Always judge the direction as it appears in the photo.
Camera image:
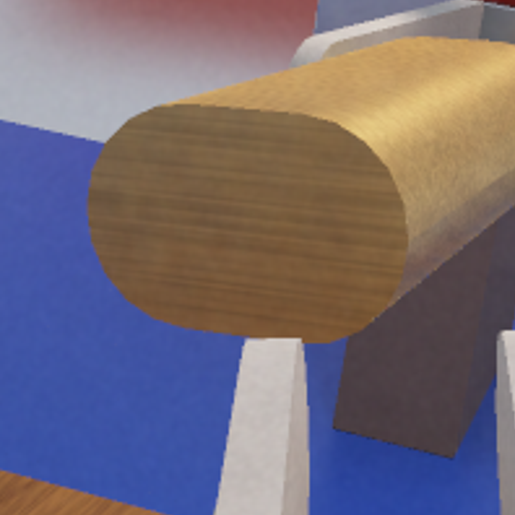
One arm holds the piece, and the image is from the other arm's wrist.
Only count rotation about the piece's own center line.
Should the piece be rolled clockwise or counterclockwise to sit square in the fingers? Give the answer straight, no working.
Clockwise
